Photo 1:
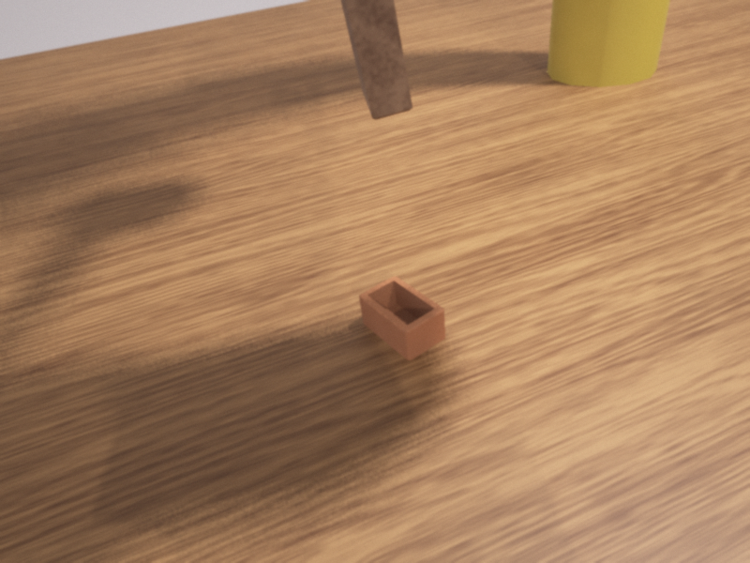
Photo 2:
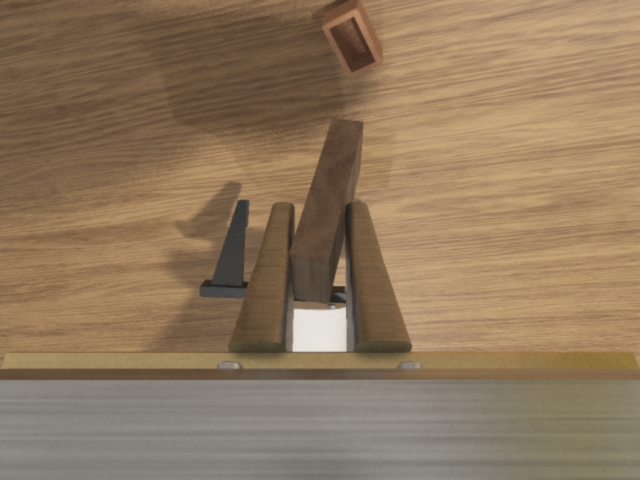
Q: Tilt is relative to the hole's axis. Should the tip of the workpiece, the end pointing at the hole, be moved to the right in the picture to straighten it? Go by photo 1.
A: No
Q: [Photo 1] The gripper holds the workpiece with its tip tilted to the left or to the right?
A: The tip is tilted to the right.
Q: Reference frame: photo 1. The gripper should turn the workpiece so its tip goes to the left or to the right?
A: So the tip goes to the left.
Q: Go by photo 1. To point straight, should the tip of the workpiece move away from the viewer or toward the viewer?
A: toward
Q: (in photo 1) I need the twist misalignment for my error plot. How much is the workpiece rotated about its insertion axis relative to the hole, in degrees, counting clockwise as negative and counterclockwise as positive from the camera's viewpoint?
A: -28.7°
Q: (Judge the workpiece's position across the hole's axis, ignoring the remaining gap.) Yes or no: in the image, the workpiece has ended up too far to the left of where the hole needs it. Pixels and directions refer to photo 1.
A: No
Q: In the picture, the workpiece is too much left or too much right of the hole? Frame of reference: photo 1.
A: Too much right
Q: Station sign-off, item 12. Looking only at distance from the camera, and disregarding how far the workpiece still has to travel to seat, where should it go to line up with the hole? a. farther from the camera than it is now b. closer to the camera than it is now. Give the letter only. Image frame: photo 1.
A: a
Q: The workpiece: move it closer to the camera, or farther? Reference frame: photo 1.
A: Farther
